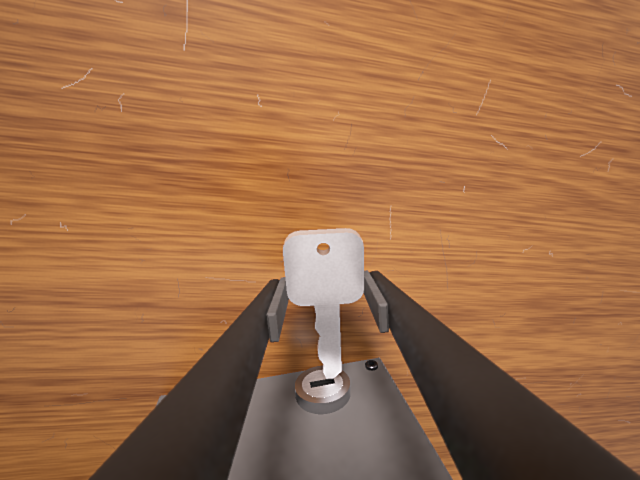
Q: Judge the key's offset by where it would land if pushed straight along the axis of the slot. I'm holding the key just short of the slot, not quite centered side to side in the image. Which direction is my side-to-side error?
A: Rightward.
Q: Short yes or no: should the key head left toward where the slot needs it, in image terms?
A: Yes
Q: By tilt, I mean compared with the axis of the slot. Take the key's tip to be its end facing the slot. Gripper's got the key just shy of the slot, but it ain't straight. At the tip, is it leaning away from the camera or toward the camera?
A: Away
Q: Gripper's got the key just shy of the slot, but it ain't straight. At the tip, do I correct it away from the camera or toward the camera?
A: Toward
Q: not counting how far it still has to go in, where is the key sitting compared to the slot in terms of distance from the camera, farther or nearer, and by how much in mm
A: farther, 1.9 mm
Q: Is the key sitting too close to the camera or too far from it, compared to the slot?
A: Too far
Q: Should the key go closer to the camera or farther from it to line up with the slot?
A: Closer
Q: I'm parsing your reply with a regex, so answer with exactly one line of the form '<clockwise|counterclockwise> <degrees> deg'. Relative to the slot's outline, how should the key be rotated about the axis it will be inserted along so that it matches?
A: counterclockwise 9 deg
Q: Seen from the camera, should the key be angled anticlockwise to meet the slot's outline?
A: Yes
